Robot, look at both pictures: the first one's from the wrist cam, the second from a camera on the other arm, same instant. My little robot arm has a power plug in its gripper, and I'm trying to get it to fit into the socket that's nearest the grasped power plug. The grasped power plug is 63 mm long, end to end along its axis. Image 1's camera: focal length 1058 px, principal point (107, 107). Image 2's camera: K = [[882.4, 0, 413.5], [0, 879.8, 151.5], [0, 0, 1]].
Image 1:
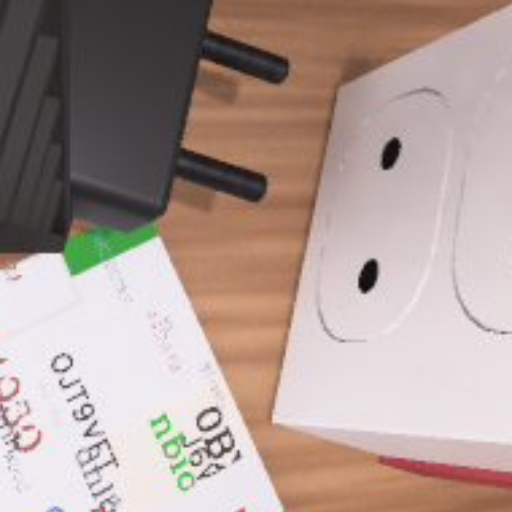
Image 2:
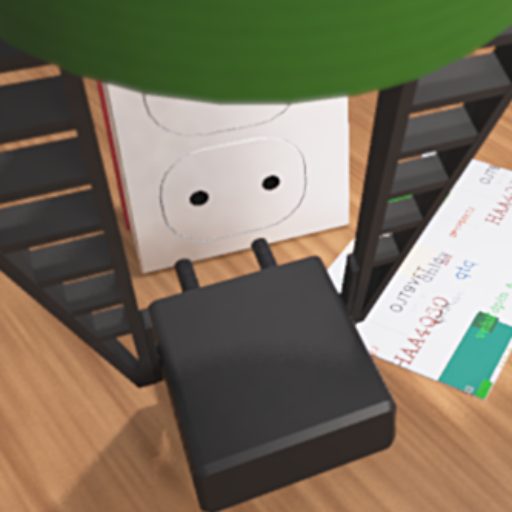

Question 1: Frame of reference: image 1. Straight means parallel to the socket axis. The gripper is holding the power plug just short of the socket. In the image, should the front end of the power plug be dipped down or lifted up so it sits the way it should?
down

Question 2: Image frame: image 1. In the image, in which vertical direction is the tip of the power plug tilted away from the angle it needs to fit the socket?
Up

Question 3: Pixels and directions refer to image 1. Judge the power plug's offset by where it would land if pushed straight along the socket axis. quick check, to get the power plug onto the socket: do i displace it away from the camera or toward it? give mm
toward the camera, 7 mm

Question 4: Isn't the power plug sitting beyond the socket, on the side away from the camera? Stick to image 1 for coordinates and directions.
Yes

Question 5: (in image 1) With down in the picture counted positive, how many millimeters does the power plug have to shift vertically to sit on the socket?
6 mm

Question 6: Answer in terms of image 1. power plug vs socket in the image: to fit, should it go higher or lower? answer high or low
low

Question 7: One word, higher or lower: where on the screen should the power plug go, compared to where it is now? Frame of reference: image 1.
lower
